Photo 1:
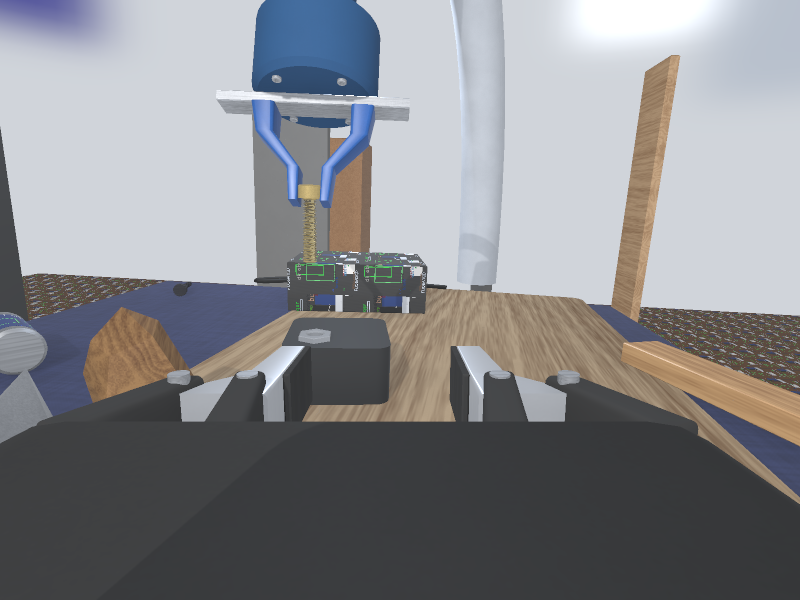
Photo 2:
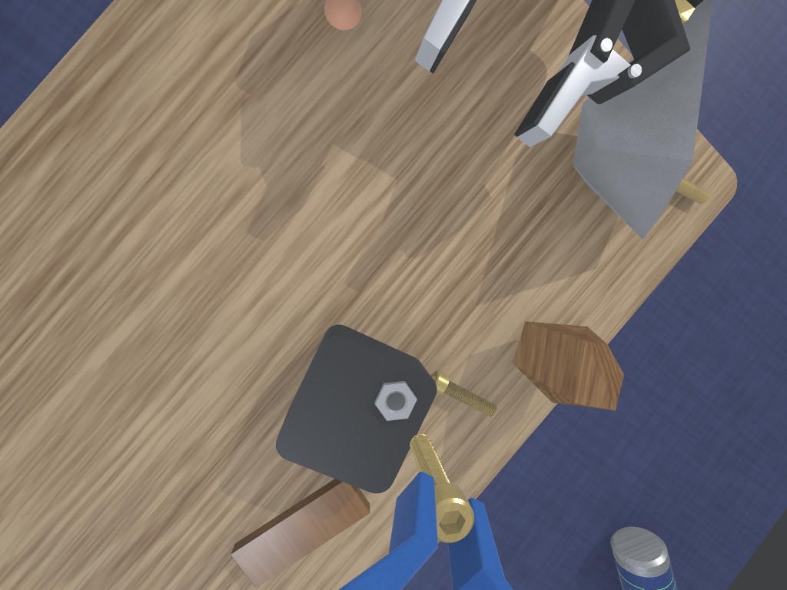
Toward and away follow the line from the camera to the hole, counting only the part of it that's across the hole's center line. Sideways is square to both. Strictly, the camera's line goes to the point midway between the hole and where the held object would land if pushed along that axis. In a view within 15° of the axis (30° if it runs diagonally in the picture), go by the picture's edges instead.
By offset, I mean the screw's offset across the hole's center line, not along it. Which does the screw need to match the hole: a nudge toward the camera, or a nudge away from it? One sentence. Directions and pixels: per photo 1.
It needs a nudge away from the camera.
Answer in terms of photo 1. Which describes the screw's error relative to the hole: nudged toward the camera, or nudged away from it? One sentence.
It's nudged toward the camera.
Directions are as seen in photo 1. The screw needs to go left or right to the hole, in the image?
Right
